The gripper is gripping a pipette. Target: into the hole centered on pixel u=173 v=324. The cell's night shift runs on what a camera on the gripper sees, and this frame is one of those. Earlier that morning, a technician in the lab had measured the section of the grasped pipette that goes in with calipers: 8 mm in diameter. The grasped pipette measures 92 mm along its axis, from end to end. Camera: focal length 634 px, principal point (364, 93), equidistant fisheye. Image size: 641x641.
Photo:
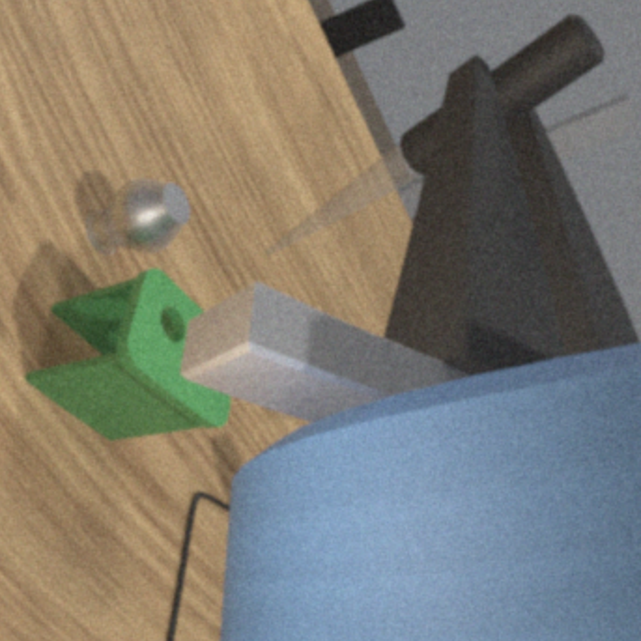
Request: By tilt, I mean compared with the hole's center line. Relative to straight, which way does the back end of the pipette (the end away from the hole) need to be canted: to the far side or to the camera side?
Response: Far side
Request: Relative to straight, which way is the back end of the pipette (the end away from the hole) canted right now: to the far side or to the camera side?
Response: Camera side
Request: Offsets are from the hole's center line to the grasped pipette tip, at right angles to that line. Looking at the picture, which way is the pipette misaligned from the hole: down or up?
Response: Up
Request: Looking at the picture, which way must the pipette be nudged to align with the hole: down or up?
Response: Down
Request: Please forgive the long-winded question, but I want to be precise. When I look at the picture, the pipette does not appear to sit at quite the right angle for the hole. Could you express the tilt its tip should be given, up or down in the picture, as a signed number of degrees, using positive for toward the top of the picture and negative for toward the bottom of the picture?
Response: +9°
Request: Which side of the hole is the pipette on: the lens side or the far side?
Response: the lens side
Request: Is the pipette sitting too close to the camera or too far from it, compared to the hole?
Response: Too close
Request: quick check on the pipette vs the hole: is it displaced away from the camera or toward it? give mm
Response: toward the camera, 17.3 mm
